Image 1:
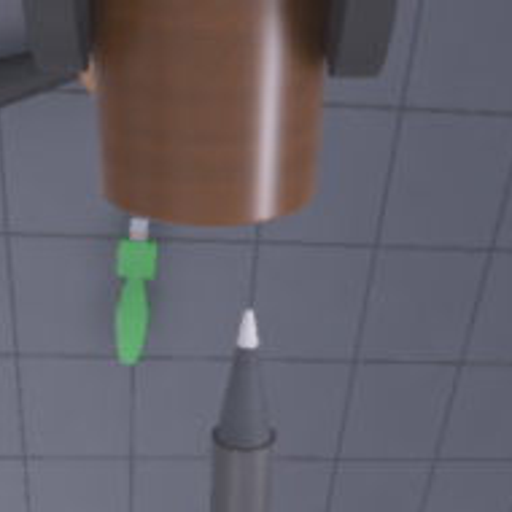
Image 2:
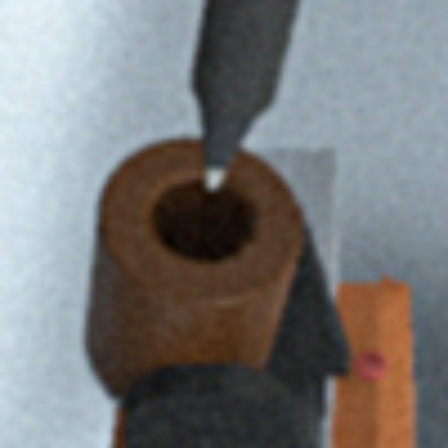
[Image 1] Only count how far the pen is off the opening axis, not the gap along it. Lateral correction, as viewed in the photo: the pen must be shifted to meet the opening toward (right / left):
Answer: Left

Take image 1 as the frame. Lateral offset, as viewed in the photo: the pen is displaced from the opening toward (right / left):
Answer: Right

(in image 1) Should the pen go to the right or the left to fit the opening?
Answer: It should go to the left.
